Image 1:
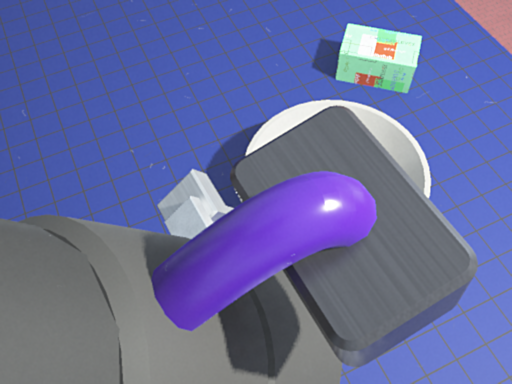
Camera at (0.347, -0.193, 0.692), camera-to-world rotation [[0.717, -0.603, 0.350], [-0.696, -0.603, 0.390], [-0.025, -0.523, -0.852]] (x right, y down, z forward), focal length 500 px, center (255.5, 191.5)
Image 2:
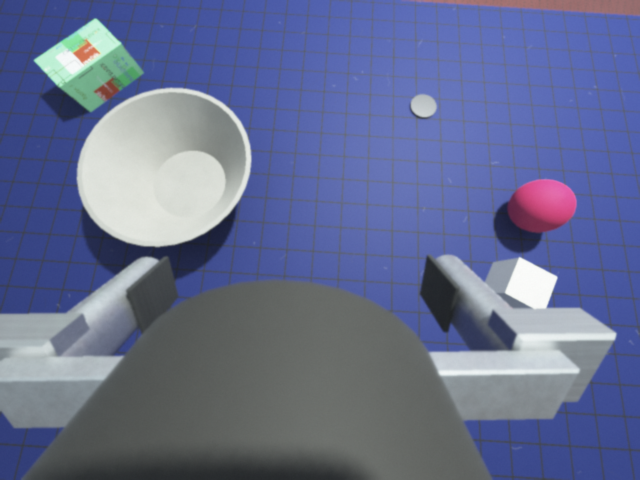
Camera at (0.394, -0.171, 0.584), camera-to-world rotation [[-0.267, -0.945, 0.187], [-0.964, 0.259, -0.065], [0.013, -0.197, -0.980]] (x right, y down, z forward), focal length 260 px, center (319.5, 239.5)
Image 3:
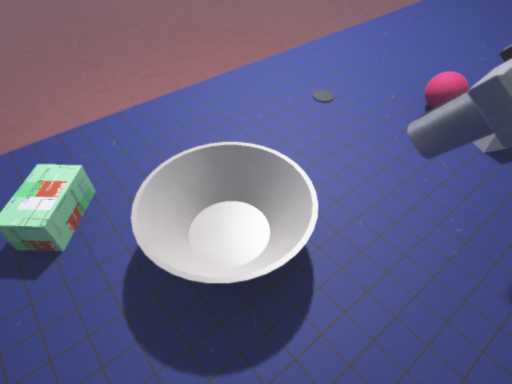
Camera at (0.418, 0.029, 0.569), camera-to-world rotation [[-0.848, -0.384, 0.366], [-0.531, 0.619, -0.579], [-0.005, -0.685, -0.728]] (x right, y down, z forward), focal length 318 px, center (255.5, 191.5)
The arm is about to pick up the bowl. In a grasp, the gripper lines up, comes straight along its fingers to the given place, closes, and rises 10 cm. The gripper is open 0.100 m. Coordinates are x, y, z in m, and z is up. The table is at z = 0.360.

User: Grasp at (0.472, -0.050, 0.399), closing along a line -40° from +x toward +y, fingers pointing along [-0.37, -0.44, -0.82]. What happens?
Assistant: It swings in the fingers, since they grip too far from its center of mass.
